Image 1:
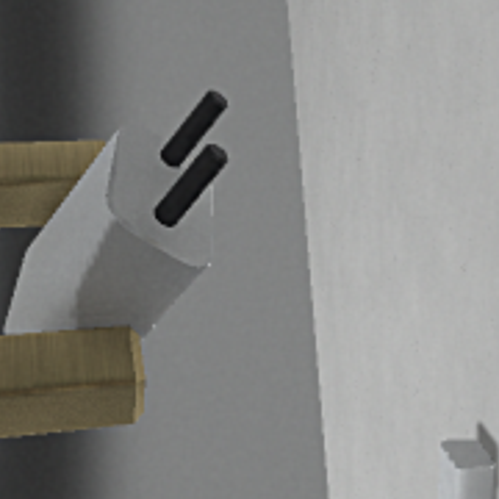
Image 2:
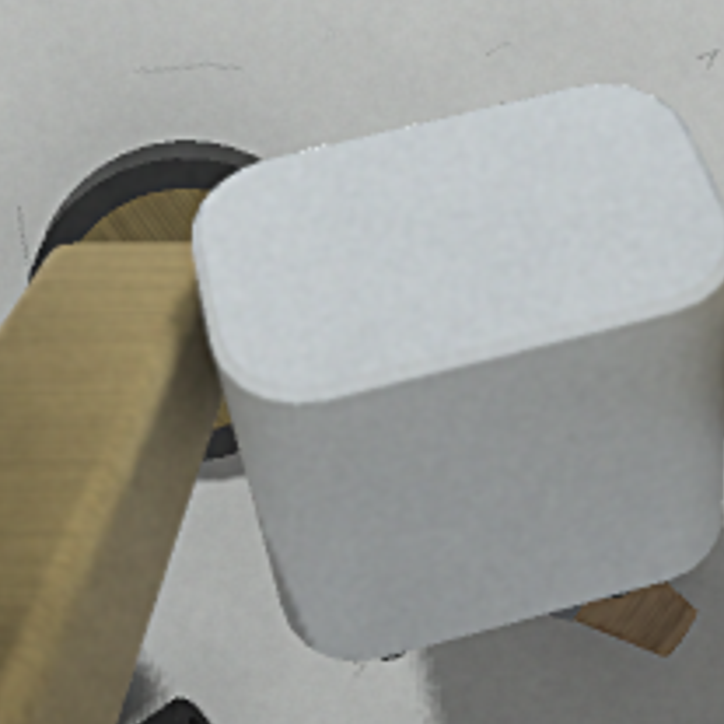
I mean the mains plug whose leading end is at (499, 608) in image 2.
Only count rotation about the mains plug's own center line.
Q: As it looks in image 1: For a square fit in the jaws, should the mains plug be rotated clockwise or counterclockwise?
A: counterclockwise
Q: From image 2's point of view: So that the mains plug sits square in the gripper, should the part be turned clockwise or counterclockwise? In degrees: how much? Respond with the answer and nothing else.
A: clockwise, 14°
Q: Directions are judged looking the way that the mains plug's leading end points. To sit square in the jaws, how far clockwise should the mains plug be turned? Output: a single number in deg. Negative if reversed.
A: 14
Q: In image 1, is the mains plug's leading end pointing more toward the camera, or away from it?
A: toward
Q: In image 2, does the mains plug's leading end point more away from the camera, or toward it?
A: away
